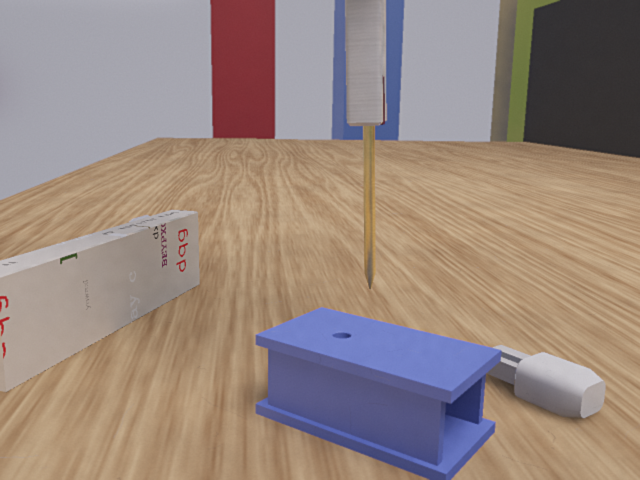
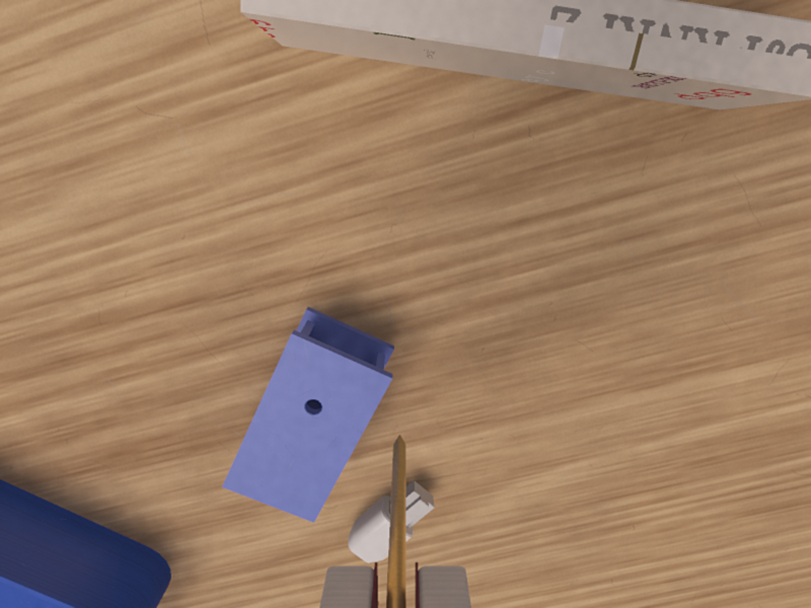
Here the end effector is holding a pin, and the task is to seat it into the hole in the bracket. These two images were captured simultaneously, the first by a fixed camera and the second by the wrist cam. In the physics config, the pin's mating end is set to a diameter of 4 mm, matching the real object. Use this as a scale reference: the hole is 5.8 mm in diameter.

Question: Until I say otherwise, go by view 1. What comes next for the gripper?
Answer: Tilt the pin's rear end 2.4° right, pivoting on its leading end. Shift the pin 8.9 mm left and 28.3 mm to the near side. Then push it straight in.
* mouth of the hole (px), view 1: (341, 335)
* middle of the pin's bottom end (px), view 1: (370, 289)
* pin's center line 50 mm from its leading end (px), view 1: (369, 146)
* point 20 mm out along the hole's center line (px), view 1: (343, 273)
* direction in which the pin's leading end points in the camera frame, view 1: [0.02, 0.98, 0.20]
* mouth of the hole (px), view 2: (313, 407)
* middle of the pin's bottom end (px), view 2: (399, 435)
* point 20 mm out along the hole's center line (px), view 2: (300, 442)
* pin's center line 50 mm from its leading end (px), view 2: (397, 557)
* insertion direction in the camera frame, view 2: [0.00, -0.32, 0.95]
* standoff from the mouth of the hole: 7.1 mm
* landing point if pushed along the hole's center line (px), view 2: (400, 423)
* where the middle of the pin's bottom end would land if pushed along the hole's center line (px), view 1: (369, 308)
